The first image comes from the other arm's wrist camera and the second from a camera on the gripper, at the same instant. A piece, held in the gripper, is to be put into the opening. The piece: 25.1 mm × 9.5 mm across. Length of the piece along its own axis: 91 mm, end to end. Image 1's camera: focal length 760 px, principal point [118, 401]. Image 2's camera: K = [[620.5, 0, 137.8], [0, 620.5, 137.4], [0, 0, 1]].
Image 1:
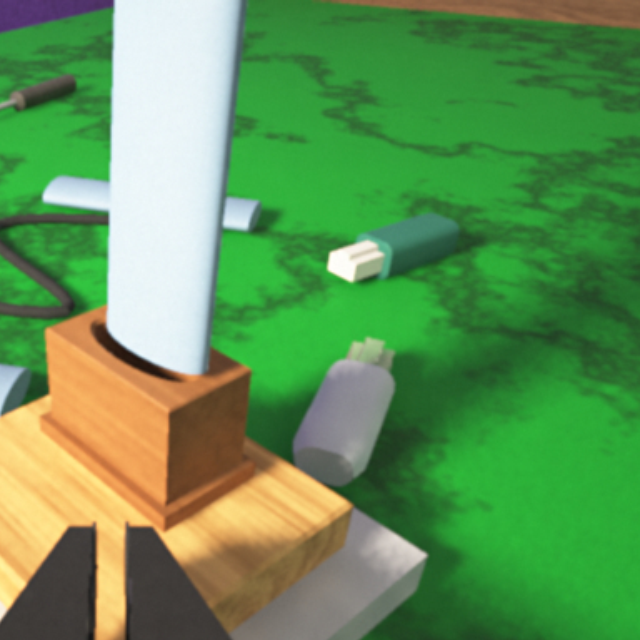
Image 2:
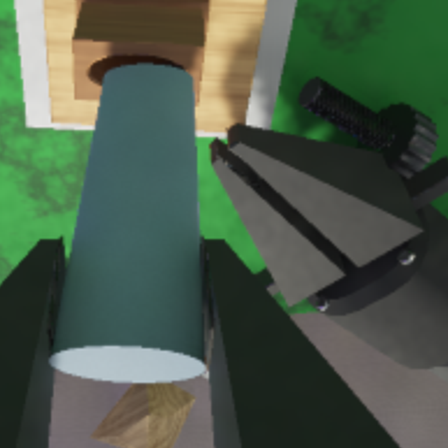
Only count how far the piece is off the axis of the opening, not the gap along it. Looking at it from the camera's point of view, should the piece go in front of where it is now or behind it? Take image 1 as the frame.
behind
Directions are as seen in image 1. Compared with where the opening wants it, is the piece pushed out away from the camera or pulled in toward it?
Pulled in
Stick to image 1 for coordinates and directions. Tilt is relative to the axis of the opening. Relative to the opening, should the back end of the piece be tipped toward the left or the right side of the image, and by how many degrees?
Toward the left side, 2.0 degrees
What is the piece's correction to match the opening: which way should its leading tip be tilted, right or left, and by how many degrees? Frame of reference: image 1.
Right, 2.0 degrees
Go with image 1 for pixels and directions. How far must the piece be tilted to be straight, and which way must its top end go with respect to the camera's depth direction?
2.0 degrees, top end toward the camera
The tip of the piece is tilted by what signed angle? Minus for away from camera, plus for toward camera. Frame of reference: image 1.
+2.0°
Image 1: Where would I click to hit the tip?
[155, 345]
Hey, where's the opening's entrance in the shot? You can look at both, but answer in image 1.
[144, 347]
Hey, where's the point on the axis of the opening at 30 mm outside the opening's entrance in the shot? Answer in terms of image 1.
[146, 193]
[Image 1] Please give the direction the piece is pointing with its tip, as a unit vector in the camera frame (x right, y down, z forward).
[-0.03, 0.83, 0.55]
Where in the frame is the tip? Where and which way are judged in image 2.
[148, 79]
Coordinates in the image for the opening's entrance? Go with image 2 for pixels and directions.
[137, 74]
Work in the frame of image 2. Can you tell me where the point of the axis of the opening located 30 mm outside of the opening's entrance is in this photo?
[130, 141]
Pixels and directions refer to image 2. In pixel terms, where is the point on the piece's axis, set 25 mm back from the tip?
[144, 130]
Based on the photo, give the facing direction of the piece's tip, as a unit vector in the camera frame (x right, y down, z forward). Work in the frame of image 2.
[0.05, -0.58, 0.81]
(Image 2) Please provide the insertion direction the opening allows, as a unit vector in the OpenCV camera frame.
[0.05, -0.62, 0.78]
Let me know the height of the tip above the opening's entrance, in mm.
1.9
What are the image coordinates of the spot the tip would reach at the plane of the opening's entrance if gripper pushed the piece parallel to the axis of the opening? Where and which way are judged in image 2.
[148, 75]
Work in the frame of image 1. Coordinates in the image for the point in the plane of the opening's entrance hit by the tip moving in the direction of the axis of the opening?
[155, 354]
